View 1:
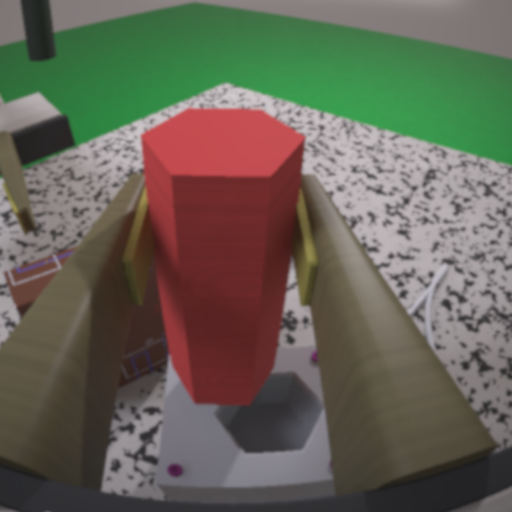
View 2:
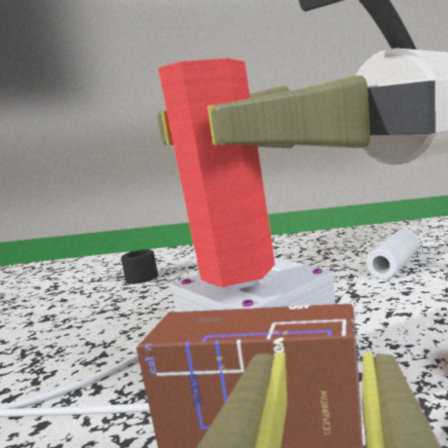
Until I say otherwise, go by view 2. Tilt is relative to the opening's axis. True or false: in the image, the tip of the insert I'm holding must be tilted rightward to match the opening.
False
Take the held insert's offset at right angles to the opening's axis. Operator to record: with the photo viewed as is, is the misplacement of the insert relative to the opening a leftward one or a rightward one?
Leftward
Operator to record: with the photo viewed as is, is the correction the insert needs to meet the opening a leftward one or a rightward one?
Rightward
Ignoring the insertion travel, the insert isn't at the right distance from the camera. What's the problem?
It's too close to the camera.
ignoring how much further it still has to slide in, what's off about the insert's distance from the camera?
it's too close
